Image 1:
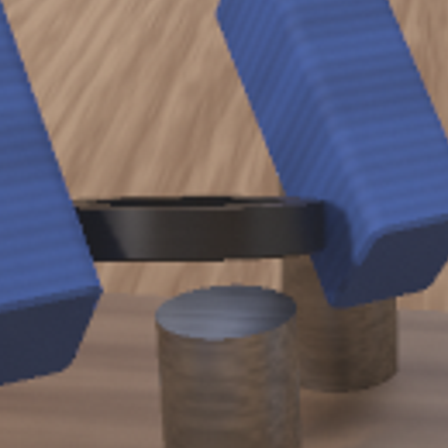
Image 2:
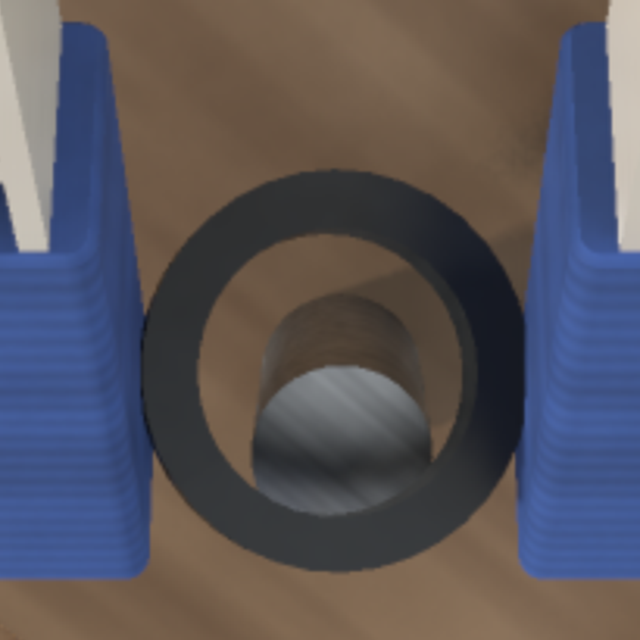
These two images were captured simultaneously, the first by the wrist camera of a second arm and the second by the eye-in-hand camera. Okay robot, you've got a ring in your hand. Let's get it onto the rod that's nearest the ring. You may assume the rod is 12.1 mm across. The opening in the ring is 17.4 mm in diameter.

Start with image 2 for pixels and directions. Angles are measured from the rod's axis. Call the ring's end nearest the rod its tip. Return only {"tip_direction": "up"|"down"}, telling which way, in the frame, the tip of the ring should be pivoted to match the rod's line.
{"tip_direction": "up"}

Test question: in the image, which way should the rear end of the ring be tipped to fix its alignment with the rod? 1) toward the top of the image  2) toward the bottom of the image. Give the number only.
2

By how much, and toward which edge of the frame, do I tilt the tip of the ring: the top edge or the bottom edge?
15° toward the top edge

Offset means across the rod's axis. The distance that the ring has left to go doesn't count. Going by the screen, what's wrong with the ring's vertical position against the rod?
It's high

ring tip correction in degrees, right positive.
9

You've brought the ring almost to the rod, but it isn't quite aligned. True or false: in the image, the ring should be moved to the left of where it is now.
False

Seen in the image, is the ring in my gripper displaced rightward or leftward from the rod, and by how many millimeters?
Leftward, 0.9 mm
